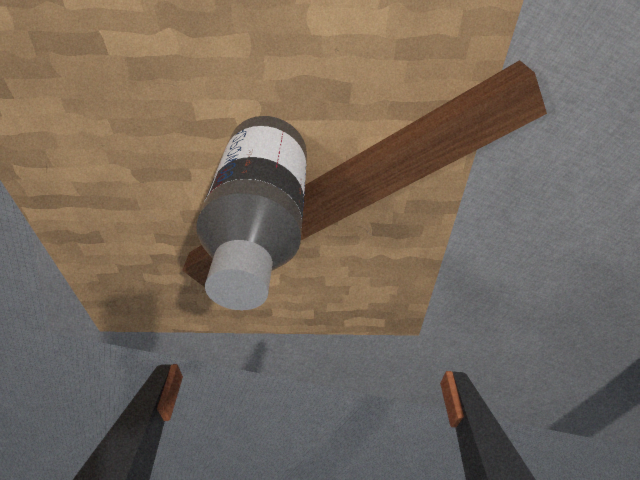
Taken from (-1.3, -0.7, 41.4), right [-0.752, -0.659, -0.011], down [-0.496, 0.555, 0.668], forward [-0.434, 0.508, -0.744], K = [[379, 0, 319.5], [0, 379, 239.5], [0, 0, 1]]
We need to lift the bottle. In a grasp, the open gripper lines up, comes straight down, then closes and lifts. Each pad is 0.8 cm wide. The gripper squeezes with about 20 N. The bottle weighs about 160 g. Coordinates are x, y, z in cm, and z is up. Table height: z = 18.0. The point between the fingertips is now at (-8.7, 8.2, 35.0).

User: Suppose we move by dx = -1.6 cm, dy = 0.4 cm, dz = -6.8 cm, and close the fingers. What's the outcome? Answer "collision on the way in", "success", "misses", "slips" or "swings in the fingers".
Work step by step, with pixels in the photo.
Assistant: Open fingertips: (247, 254) and (423, 259)
Their height above the table: 10.2 cm
Way in: a finger hits the bottle at (239, 292).
Answer: collision on the way in

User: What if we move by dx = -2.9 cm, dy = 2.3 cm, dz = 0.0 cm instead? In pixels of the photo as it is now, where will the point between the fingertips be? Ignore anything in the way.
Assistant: (329, 420)

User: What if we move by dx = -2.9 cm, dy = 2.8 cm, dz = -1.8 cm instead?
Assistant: (322, 382)
